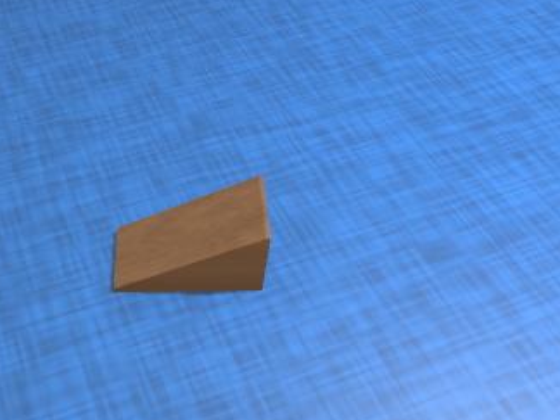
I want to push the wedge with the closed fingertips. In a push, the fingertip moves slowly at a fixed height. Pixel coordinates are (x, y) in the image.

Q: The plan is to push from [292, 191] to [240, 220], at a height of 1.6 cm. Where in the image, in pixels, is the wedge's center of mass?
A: [208, 242]

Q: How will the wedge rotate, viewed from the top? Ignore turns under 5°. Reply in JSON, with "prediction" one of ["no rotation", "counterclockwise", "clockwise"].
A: {"prediction": "no rotation"}
